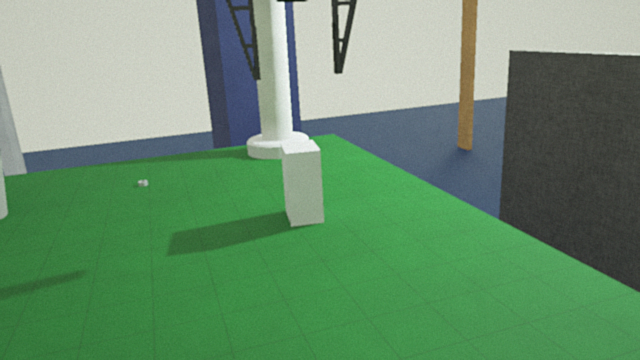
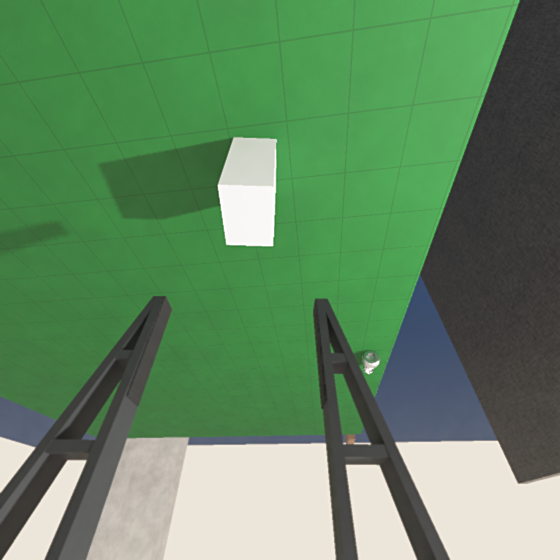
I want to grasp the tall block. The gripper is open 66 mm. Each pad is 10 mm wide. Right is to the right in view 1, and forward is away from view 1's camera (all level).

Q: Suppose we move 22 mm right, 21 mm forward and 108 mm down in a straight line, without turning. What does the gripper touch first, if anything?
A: The tall block
